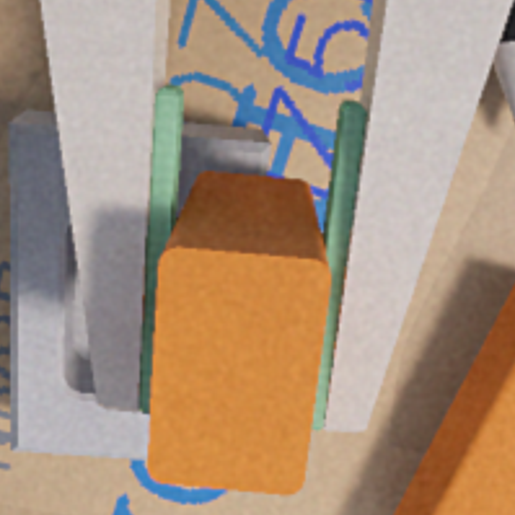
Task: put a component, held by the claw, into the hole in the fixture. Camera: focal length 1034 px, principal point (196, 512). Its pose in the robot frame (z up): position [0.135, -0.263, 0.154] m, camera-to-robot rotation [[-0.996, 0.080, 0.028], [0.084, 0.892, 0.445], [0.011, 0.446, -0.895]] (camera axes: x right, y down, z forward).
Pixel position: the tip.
(245, 263)
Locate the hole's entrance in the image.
(128, 312)
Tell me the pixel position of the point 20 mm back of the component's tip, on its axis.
(241, 307)
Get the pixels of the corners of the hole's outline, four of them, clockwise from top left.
(65, 214), (198, 225), (185, 402), (62, 393)
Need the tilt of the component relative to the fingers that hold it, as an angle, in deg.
90
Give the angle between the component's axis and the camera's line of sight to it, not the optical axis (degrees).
12
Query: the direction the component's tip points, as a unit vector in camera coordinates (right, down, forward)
[0.06, -0.44, 0.90]
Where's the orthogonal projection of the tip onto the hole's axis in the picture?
(127, 317)
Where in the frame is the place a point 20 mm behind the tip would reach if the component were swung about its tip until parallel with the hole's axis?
(256, 309)
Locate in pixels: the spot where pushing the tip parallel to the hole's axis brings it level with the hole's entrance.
(244, 258)
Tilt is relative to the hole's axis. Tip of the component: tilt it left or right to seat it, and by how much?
Left by 4°
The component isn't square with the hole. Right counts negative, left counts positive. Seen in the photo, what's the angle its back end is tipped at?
4°
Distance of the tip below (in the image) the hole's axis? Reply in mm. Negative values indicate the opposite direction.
-6.5
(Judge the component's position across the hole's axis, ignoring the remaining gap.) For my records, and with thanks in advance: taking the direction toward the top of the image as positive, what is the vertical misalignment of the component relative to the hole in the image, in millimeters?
+6.5 mm
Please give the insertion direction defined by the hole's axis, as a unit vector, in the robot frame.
[0.00, 0.00, -1.00]
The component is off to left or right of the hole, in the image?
Right
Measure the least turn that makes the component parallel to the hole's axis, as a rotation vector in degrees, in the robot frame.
[-1, -4, 0]
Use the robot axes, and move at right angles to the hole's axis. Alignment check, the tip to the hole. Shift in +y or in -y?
+y
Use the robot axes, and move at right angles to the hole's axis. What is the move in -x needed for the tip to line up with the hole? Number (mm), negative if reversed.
-14.7
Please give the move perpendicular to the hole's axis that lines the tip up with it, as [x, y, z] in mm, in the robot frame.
[14.7, 5.3, 0.0]
